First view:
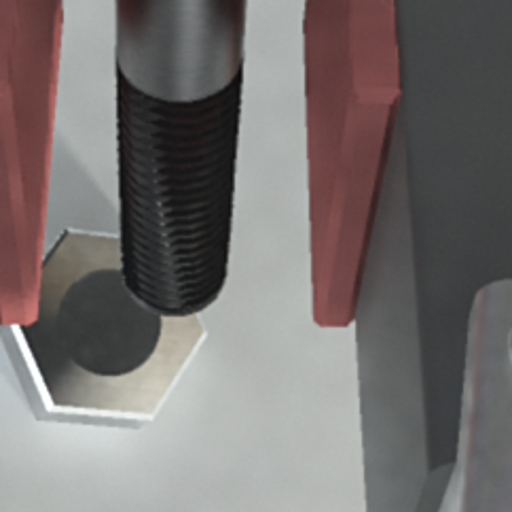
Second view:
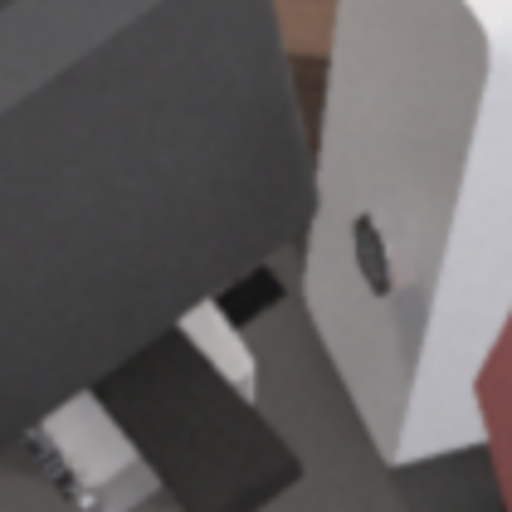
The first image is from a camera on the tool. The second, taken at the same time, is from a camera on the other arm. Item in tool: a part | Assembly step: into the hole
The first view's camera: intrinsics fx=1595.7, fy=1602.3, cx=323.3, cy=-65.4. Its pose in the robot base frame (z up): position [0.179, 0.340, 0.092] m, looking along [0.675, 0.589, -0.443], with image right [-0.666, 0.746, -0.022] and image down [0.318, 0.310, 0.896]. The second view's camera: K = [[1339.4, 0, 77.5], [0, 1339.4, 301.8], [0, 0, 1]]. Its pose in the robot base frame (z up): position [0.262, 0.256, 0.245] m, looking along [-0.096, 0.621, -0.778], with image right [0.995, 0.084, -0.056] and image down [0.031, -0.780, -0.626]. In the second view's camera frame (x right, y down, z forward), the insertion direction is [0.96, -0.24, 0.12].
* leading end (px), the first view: [174, 270]
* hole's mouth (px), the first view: [109, 321]
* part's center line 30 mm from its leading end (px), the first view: [180, 23]
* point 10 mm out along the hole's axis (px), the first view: [142, 295]
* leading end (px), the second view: [274, 278]
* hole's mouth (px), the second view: [370, 254]
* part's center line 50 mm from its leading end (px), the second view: [46, 447]
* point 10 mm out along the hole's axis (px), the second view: [318, 268]
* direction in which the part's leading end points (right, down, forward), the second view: [0.80, -0.59, 0.10]
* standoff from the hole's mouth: 18 mm
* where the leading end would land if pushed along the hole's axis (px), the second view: [370, 254]
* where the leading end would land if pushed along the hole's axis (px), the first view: [112, 320]
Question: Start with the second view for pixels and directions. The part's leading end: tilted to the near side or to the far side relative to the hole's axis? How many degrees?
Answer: near side, 2°
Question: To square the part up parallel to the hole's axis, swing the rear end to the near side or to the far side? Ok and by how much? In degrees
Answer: near side, 2°
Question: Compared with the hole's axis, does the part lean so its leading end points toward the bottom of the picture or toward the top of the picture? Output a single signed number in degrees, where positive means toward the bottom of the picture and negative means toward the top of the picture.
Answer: -22
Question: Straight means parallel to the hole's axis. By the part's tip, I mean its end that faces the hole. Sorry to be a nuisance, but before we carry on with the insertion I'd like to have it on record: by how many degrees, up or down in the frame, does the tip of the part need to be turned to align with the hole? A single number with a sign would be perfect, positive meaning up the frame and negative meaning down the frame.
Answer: -22°
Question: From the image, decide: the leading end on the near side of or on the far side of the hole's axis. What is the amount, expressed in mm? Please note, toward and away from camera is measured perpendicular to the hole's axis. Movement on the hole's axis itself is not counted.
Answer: 0 mm
